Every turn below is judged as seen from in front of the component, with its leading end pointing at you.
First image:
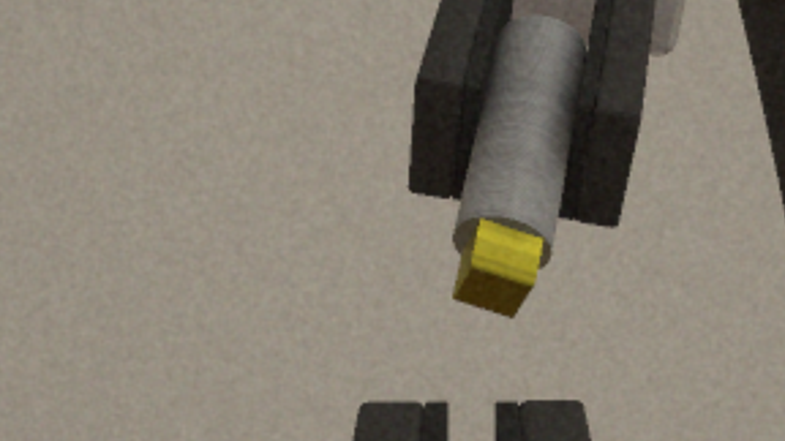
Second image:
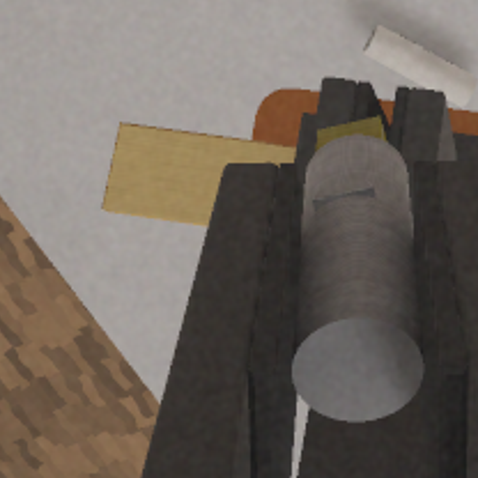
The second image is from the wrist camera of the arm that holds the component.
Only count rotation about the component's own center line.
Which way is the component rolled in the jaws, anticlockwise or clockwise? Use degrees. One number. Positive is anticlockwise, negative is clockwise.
-14
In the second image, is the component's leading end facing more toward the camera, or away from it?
Away
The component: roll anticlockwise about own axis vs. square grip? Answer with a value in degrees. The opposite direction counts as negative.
-14
